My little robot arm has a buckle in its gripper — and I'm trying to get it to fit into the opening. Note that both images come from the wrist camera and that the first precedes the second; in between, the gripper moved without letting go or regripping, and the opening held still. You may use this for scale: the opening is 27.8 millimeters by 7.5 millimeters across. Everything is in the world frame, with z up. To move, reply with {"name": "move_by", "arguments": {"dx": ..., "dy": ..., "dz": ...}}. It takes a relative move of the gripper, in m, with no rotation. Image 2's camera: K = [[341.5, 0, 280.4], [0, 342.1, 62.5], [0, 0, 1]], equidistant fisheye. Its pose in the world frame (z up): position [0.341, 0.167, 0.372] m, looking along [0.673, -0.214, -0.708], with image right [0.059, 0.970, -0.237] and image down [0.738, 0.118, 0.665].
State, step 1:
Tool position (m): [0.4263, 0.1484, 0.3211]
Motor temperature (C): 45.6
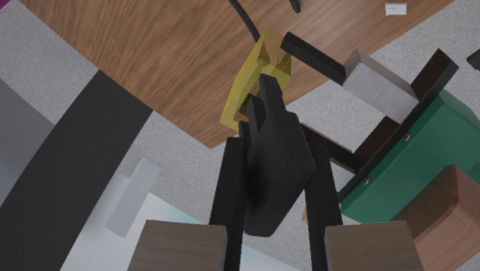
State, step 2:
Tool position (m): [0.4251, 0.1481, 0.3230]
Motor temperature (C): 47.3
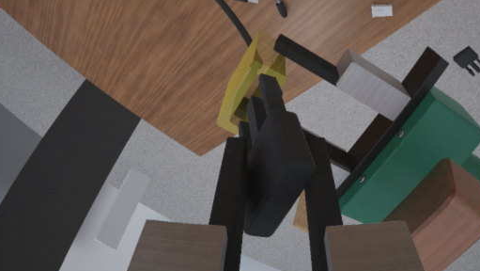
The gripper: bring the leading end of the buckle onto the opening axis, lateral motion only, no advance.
{"name": "move_by", "arguments": {"dx": 0.0109, "dy": -0.0039, "dz": 0.0054}}
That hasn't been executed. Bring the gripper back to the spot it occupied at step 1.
{"name": "move_by", "arguments": {"dx": 0.0012, "dy": 0.0003, "dz": -0.0019}}
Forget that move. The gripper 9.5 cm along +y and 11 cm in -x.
{"name": "move_by", "arguments": {"dx": -0.1100, "dy": 0.0950, "dz": 0.0000}}
